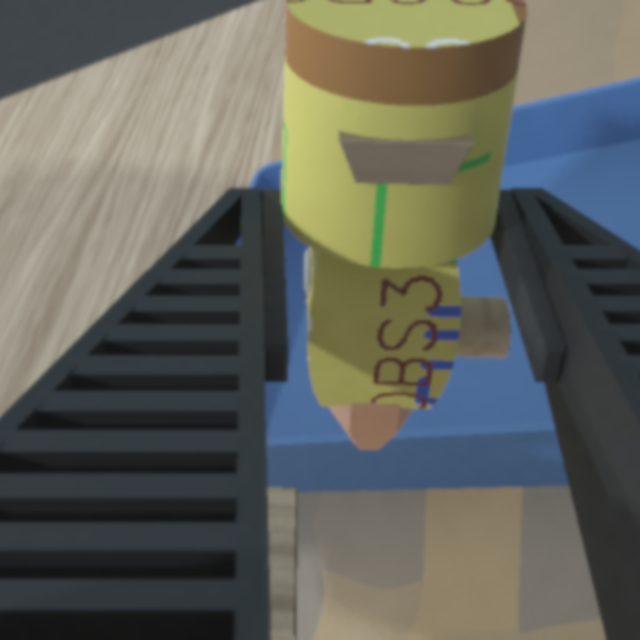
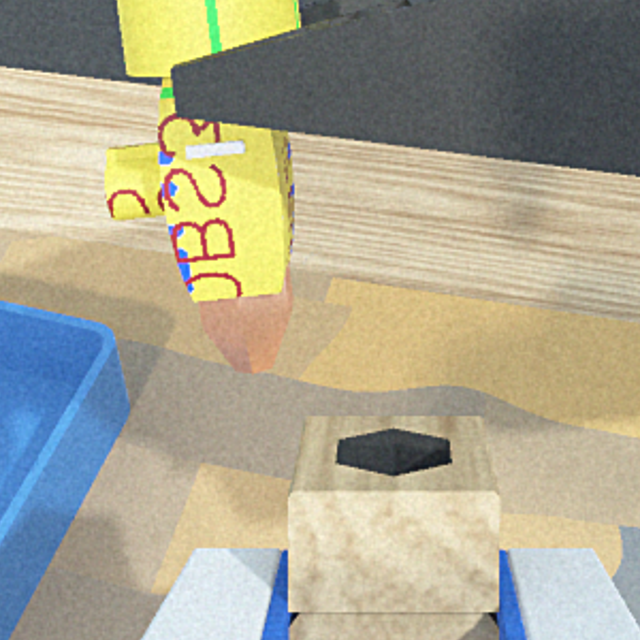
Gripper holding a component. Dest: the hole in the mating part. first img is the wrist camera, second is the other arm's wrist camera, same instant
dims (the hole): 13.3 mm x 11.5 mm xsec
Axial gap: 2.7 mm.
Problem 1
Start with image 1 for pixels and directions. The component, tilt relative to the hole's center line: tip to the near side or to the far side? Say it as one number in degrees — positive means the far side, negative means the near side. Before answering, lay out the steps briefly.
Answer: If it were straight, the component would be seen about 37° from end-on
It's seen about 43° from end-on
Its back end leans 43 - 37 = 6° to the far side, so its tip points to the near side
So: -6
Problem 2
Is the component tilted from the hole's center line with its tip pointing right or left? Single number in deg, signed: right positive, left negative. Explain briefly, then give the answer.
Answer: Tip at [367, 437]
50 mm back along its center line: [396, 102]
If it were straight, that would be at [428, 132]
The difference has a component of 32.7 px left
At about 9.88 px/mm, that's 32.7 / 9.88 = 3.3 mm
Its back end leans asin(3.3 / 50) = 4° that way, so its tip points right
So: 4
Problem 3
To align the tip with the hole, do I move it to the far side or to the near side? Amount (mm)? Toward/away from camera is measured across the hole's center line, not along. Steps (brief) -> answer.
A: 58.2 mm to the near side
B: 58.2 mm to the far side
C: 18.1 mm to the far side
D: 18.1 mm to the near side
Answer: Image 1: tip at [367, 437], hole at [208, 552]
Image 2: tip at [255, 366], hole at [393, 451]
Let g be the gap along the axis, d the offset away from image 1's camera, and s the offset to the right in image 1
s ≈ 17.7 mm
In image 1 it looks 14.8 mm out along the axis: 0.51 g + 0.85 d - 0.11 s = 14.8
In image 2 it looks 9.4 mm out along the axis: 0.94 g + 0.04 d + 0.35 s = 9.4
Solving: g = 2.6 mm, d = 18.1 mm
So: D
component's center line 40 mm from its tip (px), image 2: [211, 24]
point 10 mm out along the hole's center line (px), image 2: [393, 353]
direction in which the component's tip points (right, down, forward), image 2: [0.11, 0.99, 0.14]
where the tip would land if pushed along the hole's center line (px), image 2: [255, 389]
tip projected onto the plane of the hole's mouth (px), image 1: [365, 449]
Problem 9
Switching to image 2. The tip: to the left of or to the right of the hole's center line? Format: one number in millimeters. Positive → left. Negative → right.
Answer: 14.9
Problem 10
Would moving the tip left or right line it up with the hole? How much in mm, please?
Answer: right, 14.9 mm
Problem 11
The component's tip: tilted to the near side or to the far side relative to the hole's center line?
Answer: far side
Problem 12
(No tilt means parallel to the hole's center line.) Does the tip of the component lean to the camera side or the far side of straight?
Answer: It leans to the far side, by 3°.
